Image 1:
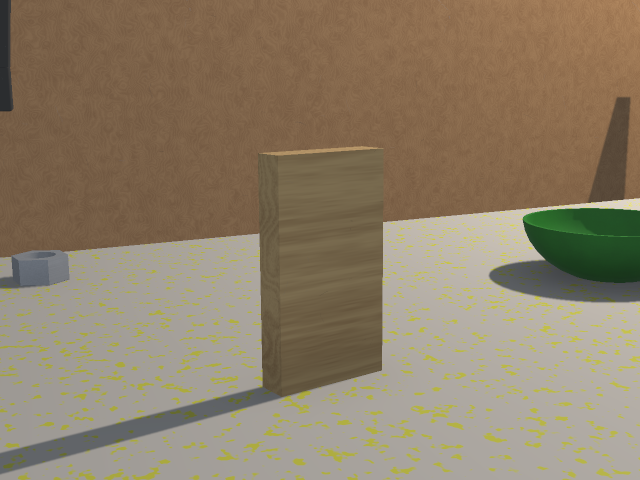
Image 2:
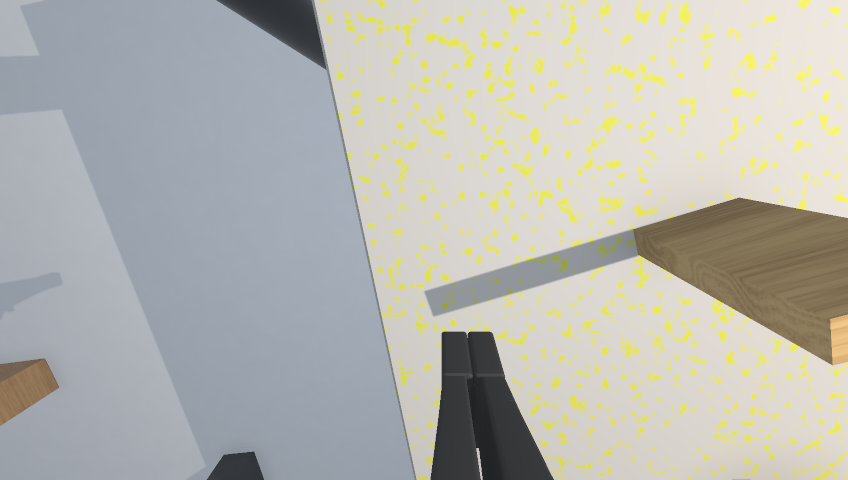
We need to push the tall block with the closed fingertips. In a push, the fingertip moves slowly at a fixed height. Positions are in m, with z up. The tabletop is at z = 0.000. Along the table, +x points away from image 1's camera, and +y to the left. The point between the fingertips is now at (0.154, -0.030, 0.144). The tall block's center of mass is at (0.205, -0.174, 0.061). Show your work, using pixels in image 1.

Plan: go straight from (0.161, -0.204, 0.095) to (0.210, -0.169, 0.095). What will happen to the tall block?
Center of mass: (323, 267)
Path: (388, 214) to (312, 200)
The push is 0.095 m up, and the edge of the base is 0.009 m past the center of mass.
Tipping takes table friction over about 0.1, and most tables have more.
Answer: It starts to tip over.
